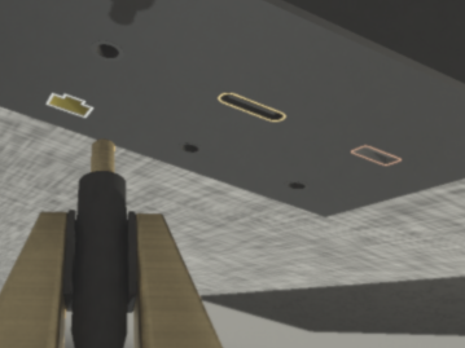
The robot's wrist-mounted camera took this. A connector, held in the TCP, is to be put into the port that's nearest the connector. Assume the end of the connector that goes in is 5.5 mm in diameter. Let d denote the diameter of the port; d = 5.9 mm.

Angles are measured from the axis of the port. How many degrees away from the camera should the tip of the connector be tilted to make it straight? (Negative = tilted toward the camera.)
-13°
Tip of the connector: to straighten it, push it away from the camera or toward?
Toward
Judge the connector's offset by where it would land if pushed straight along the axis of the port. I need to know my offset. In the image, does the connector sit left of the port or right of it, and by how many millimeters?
Right of it, 4.1 mm
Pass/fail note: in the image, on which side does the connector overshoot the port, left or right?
Right
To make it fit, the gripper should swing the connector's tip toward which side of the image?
Right
